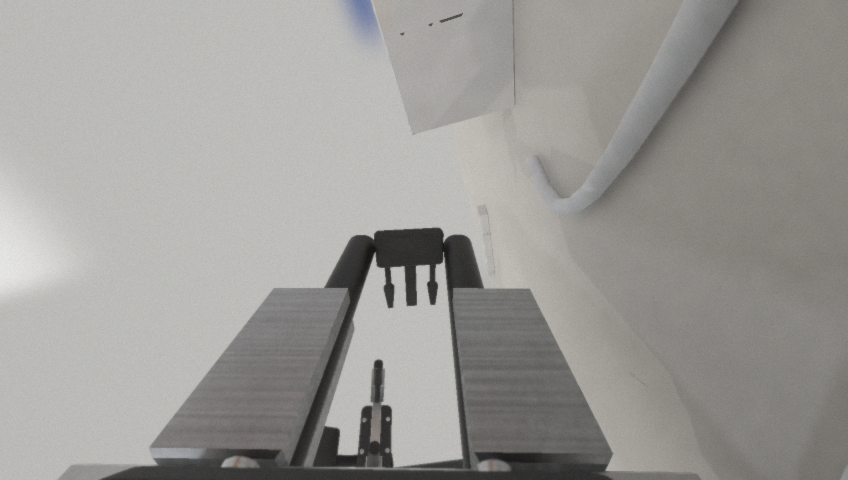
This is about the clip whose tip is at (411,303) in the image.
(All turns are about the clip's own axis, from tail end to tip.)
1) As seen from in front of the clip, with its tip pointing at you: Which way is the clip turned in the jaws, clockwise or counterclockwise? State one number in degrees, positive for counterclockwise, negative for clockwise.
-7
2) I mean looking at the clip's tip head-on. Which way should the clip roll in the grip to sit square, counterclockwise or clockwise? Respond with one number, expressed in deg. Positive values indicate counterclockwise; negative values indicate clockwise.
7
